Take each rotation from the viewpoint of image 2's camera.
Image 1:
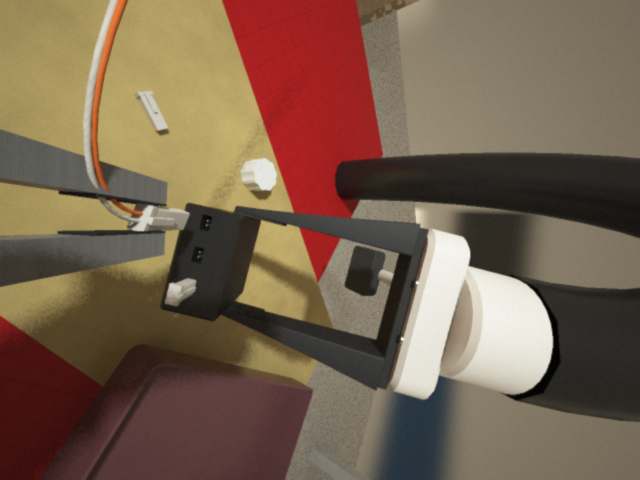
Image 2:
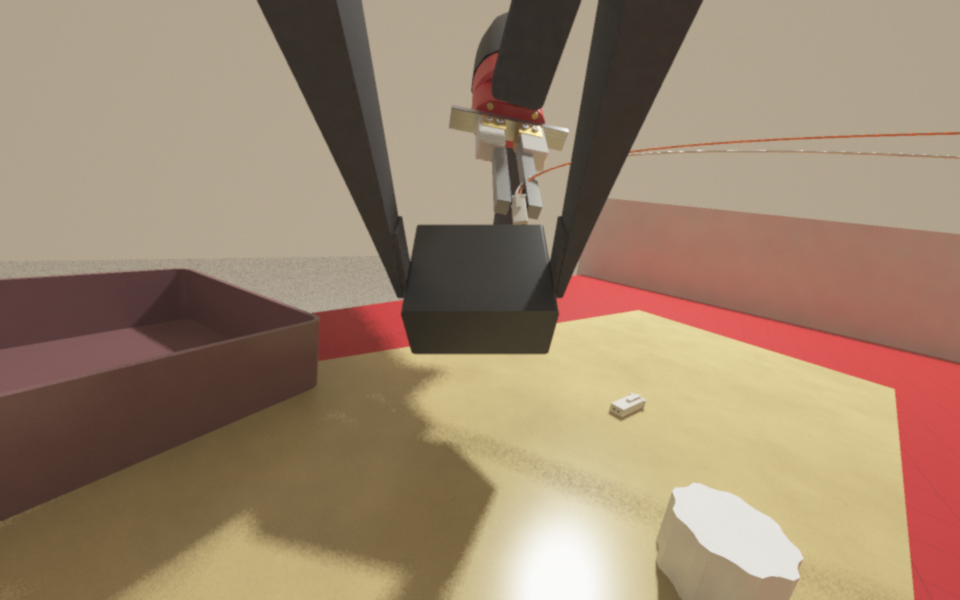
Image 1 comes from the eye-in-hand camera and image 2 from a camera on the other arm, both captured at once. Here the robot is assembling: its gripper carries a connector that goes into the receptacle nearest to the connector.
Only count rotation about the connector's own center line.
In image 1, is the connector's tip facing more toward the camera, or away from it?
away
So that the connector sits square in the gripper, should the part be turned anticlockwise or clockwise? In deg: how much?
clockwise, 19 degrees
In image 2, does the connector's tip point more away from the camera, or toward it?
toward
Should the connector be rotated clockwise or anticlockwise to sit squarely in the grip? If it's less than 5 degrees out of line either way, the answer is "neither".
clockwise
